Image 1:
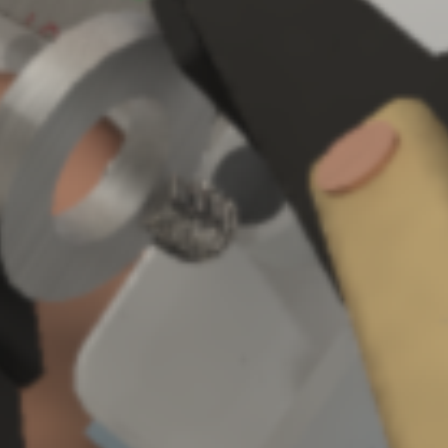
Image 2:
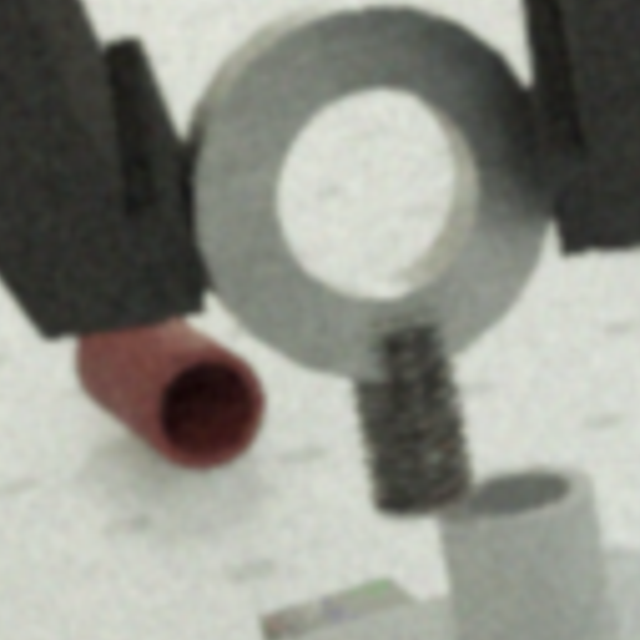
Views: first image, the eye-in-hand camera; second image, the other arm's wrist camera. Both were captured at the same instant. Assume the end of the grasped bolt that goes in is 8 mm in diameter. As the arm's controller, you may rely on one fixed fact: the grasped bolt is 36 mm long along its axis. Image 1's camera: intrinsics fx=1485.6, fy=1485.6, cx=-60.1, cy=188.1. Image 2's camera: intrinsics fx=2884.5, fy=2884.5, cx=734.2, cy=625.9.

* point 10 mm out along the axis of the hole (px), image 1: (210, 154)
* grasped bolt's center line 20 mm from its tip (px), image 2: (376, 231)
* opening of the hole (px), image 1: (250, 184)
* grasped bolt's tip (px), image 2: (425, 501)
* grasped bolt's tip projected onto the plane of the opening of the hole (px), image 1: (203, 228)
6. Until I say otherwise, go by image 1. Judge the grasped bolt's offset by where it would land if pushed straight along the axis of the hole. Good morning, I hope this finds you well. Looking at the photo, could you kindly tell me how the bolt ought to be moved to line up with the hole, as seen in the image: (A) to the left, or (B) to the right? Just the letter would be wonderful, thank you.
B
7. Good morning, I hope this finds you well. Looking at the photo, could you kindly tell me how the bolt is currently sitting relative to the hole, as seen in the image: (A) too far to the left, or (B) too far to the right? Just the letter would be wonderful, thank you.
A
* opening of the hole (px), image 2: (513, 494)
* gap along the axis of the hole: 0.7 mm
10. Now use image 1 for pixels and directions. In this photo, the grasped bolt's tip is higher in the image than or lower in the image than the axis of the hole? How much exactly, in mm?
3.6 mm lower
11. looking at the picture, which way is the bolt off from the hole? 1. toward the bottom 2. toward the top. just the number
1
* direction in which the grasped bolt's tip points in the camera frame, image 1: [0.54, 0.27, 0.80]
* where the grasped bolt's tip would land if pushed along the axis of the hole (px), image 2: (427, 510)
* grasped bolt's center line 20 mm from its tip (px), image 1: (108, 168)
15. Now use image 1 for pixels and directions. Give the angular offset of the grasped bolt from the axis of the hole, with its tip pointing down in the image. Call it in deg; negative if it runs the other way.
0
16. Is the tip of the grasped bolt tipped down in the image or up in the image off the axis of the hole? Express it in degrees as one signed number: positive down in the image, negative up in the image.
0
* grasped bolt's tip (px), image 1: (200, 226)
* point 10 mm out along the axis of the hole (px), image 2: (490, 362)
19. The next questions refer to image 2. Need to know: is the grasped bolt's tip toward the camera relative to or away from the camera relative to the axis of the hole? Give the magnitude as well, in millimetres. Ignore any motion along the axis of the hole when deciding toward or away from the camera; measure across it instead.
0.3 mm toward
